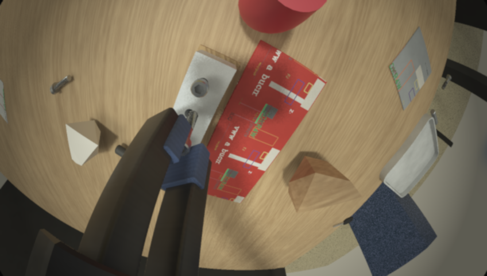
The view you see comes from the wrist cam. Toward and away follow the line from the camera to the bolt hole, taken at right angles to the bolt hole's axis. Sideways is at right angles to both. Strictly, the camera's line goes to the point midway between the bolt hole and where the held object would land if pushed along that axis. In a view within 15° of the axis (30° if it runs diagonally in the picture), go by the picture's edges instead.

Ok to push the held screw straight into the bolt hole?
Not yet. Tilt the held screw's tail end 8° nearer to the camera, pivoting on its leading end. Move the held screw 0.0024 m to the left and 0.0034 m further from the camera. Then push it straight in.
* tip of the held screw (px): [193, 114]
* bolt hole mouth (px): [189, 113]
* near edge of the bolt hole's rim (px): [191, 109]
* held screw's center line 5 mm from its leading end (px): [191, 119]
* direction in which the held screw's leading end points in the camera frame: [-0.01, -0.62, 0.78]
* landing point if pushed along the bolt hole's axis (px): [195, 110]
